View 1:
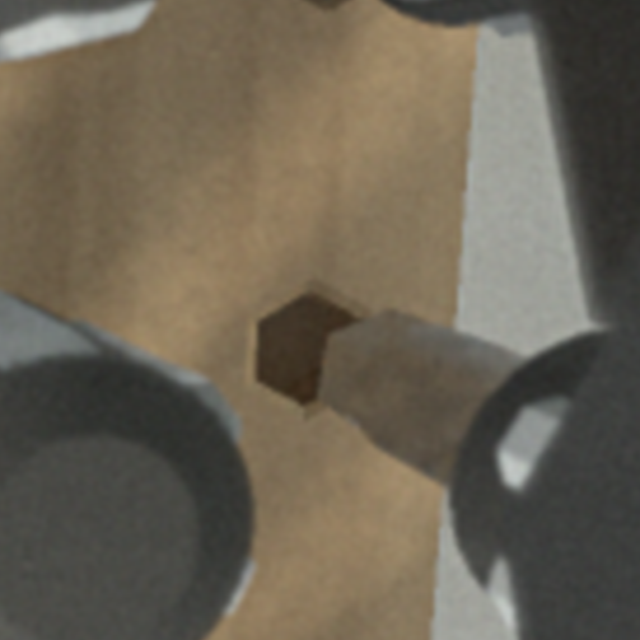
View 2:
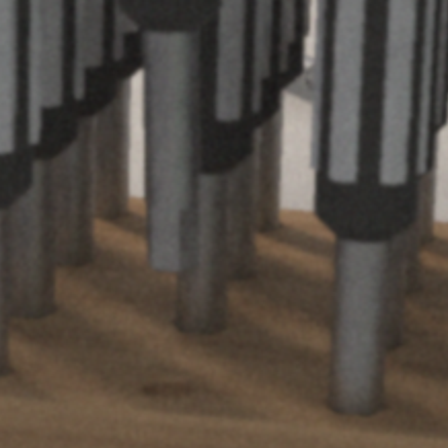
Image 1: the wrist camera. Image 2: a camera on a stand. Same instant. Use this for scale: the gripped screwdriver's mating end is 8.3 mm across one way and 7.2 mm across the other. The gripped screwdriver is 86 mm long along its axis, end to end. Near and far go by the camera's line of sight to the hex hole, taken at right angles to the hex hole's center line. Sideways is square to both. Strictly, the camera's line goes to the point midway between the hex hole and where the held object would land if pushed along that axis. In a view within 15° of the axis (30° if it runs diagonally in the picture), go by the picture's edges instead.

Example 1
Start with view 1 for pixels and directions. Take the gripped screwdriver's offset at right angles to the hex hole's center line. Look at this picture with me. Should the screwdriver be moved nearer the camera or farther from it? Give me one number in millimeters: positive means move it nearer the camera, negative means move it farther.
-0.7 mm

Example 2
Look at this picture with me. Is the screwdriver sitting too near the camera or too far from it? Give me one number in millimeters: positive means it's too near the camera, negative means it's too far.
+0.7 mm

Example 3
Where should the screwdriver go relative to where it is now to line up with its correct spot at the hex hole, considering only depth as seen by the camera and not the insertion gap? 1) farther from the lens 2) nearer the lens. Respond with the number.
1

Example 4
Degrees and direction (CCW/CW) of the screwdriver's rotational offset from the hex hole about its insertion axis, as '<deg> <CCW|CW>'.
6 CW

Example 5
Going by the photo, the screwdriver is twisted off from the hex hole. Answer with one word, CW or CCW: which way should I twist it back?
CCW

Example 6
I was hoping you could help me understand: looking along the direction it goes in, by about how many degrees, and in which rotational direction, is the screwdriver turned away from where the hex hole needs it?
6° clockwise

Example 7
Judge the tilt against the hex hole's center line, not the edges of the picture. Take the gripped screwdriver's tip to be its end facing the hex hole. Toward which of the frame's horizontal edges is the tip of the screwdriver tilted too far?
Toward the top edge
